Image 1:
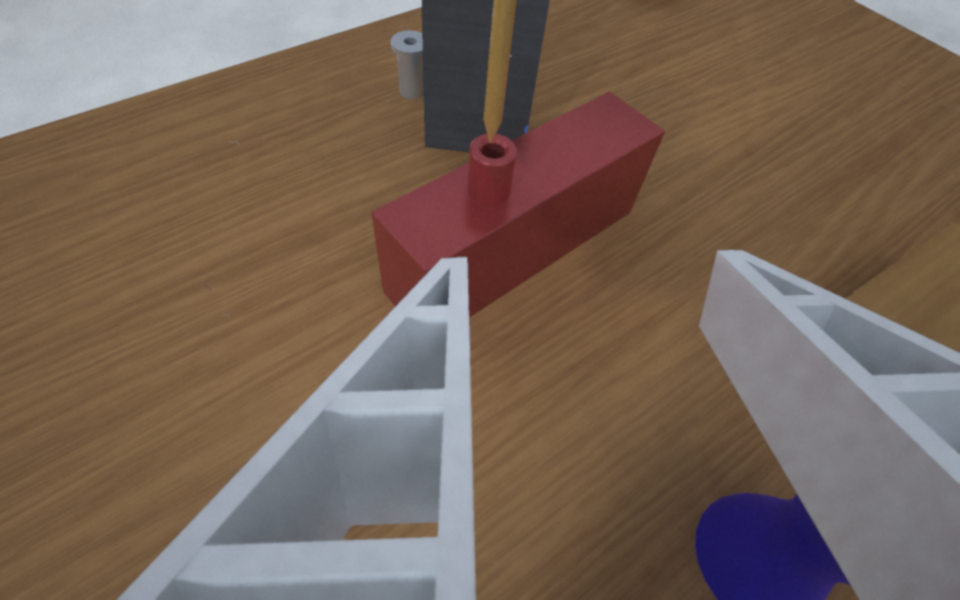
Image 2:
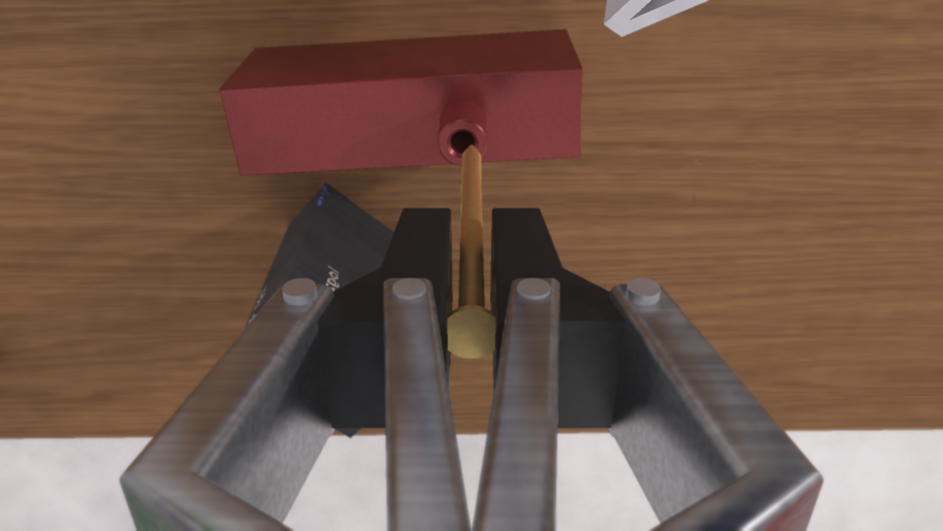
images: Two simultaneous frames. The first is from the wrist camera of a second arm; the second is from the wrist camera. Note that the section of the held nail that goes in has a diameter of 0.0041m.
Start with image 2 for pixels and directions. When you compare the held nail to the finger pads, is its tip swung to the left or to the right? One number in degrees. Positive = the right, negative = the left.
0
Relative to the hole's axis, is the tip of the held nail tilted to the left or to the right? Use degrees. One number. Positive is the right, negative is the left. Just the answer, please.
0
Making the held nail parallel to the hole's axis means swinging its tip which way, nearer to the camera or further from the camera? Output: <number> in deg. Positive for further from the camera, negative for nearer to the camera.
0
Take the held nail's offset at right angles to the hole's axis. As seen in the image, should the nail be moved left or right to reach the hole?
Left
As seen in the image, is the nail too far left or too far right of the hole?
Too far right
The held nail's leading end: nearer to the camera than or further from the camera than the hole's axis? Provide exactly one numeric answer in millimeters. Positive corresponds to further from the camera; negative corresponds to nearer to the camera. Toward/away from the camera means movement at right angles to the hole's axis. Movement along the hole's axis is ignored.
-1.1
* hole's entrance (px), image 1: (493, 148)
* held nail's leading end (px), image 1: (490, 141)
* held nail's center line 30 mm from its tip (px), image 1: (503, 13)
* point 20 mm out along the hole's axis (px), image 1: (501, 73)
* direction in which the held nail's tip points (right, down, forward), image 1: [-0.07, 0.55, 0.83]
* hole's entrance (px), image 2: (462, 143)
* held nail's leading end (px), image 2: (471, 145)
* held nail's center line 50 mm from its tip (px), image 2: (471, 260)
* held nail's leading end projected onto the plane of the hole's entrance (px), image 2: (471, 139)
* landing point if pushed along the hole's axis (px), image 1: (489, 153)
